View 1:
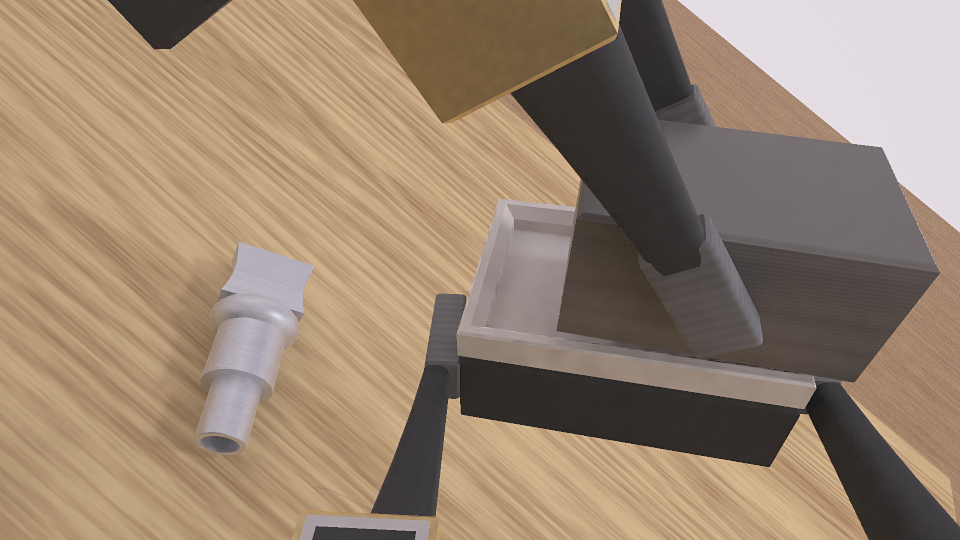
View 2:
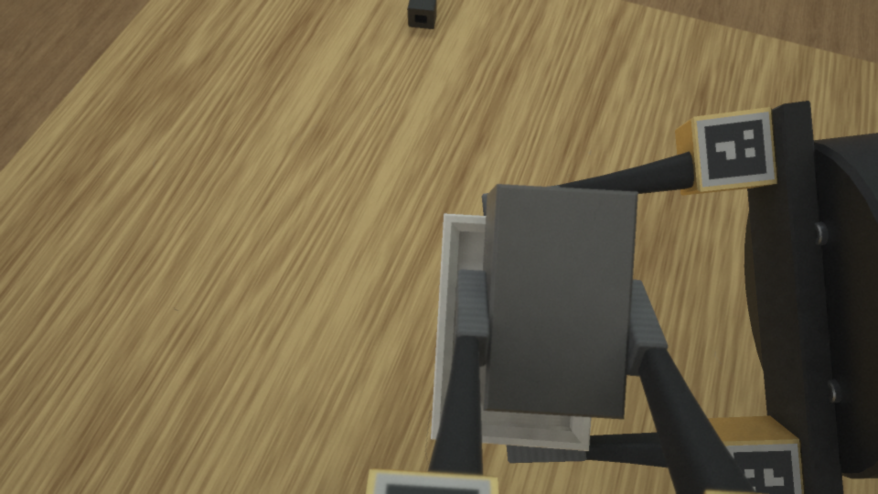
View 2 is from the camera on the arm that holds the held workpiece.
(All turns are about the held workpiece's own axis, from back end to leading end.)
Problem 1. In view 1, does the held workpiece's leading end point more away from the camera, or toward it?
Away
